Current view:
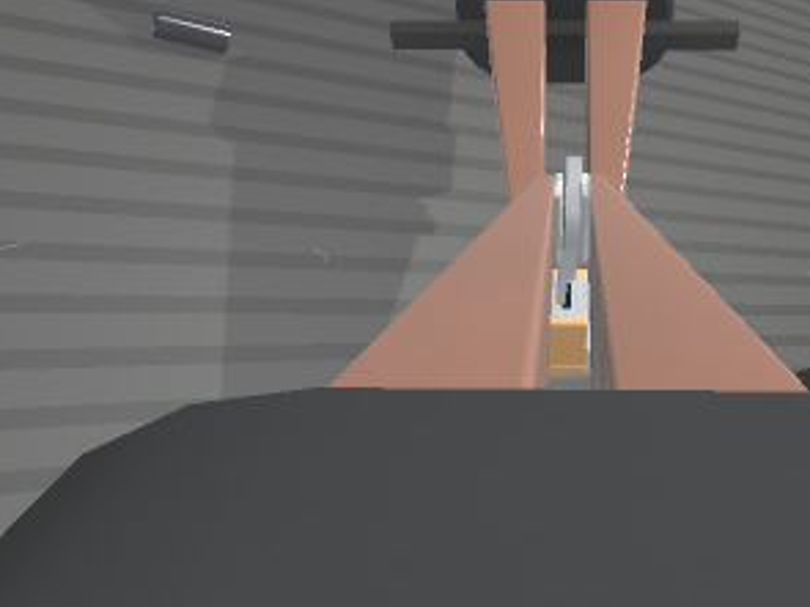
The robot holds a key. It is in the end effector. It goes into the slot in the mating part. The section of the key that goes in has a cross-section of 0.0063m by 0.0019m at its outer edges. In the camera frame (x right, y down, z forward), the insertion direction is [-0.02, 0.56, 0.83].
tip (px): [559, 297]

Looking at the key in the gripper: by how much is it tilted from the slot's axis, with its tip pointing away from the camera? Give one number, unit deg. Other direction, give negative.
0.0
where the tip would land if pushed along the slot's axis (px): [559, 301]
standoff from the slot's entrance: 2.1 mm

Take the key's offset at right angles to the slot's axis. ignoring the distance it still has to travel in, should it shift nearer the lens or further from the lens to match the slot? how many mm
further from the lens, 1.5 mm

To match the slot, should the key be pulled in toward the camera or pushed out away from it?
Pushed out

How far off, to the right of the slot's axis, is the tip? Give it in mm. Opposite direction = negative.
-1.4
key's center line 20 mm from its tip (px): [565, 254]
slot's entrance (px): [566, 296]
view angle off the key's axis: 26.8°

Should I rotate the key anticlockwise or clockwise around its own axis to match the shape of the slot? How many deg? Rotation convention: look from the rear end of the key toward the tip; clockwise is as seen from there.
1.1° anticlockwise
